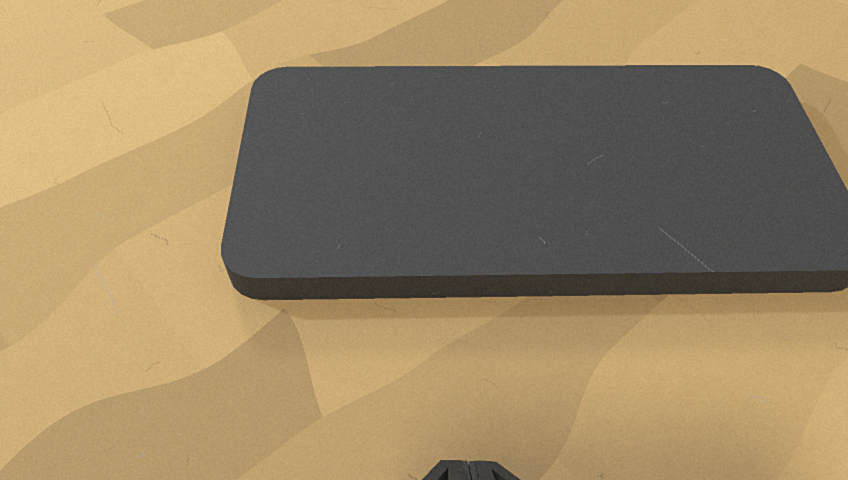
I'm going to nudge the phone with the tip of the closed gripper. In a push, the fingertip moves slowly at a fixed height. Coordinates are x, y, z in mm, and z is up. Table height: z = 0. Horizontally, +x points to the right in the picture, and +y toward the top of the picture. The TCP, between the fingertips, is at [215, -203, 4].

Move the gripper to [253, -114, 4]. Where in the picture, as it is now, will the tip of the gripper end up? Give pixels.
[589, 153]

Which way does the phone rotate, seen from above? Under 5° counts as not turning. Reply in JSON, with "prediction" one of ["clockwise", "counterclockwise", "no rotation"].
{"prediction": "counterclockwise"}

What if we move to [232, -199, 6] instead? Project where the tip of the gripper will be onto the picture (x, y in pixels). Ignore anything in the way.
[548, 451]
